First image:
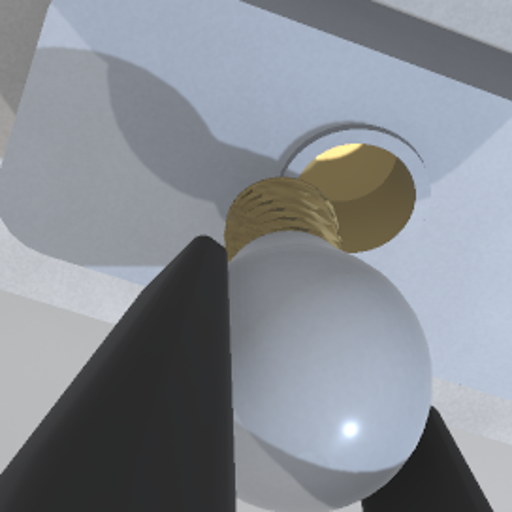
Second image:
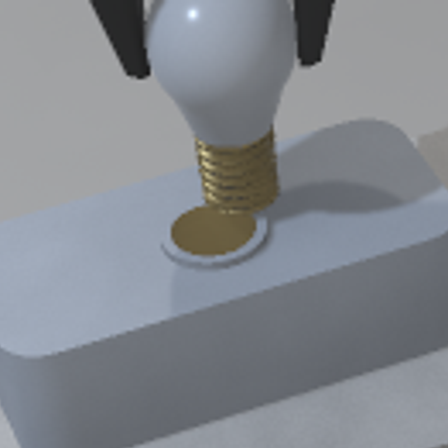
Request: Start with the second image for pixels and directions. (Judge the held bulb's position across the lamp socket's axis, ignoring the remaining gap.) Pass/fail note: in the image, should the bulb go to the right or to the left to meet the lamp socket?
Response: To the left
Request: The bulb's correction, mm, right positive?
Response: -7.0 mm
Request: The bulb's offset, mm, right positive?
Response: 7.0 mm
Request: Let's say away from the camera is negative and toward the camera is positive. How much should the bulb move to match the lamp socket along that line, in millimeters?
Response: +9.1 mm
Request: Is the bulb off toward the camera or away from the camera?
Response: away from the camera
